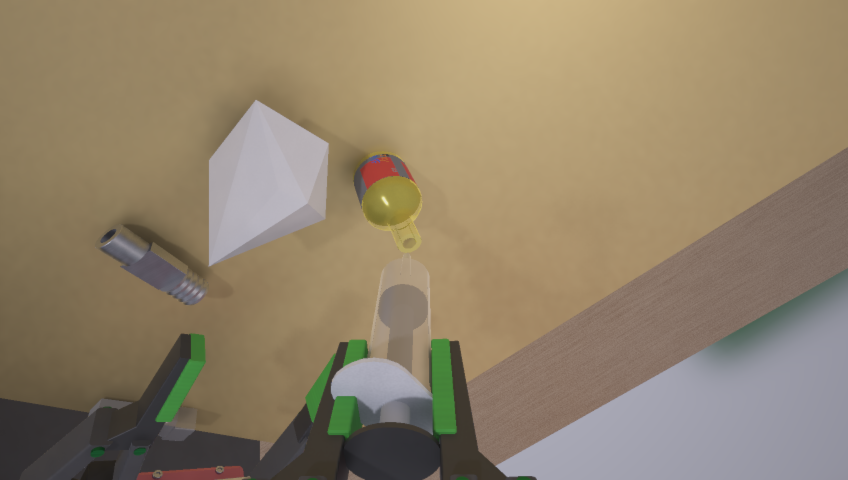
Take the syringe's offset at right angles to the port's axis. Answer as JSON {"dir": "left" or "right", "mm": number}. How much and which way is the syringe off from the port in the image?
{"dir": "left", "mm": 4.0}
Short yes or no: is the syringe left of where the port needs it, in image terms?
Yes
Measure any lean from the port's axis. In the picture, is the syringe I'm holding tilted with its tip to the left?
No
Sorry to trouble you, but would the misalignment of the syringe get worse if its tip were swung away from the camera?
Yes
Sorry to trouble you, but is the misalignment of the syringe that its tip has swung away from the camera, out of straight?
Yes
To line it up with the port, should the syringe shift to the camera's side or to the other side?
the camera's side
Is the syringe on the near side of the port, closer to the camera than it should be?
No
